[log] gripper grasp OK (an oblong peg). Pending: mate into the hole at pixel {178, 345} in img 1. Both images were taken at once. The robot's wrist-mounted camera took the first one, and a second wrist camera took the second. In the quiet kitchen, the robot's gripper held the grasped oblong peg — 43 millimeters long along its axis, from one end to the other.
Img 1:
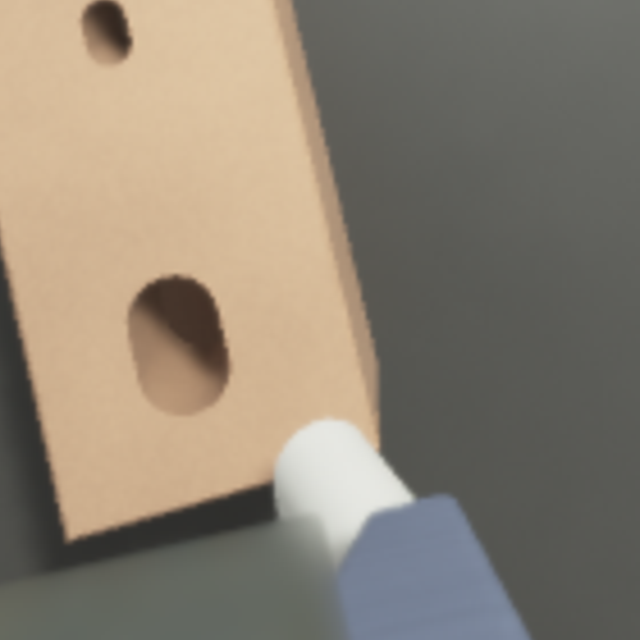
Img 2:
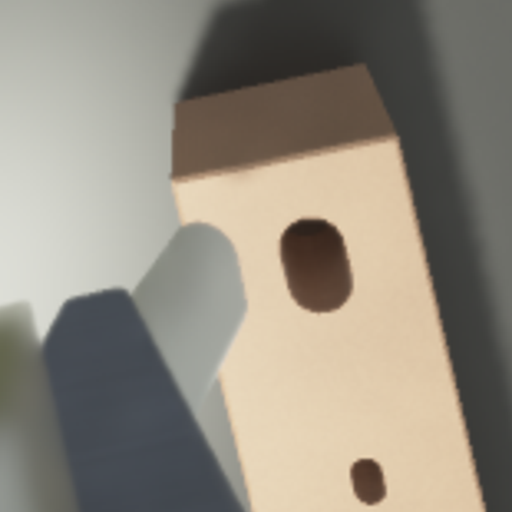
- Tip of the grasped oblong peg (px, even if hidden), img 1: [324, 493]
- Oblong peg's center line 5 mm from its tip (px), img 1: [343, 520]
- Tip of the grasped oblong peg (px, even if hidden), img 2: [210, 274]
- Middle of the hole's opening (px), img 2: [316, 265]
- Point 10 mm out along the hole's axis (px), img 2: [326, 312]
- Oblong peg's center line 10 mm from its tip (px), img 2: [181, 321]
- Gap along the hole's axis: 15.1 mm
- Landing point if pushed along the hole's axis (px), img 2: [208, 207]
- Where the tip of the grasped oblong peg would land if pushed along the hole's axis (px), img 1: [328, 419]

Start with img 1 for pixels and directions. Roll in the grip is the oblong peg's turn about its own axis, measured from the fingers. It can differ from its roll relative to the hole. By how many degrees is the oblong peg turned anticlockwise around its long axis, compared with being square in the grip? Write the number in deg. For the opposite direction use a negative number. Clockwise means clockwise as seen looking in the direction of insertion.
0

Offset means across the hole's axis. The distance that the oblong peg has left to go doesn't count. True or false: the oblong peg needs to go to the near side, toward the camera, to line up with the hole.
True

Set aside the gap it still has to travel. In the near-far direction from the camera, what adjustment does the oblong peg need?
Move it nearer the camera.

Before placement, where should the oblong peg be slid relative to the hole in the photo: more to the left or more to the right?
It should be slid more to the left.

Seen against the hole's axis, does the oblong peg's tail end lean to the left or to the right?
Right

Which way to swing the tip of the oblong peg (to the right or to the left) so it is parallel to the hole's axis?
Right

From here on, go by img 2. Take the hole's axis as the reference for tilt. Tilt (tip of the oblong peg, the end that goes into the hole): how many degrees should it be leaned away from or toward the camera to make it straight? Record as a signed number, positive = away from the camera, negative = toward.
-5°

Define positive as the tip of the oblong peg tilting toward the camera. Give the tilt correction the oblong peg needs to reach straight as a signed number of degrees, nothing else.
5

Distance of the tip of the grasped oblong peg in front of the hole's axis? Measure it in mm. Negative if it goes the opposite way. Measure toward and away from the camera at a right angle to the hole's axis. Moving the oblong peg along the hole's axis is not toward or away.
9.7

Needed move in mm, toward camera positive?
-9.7 mm
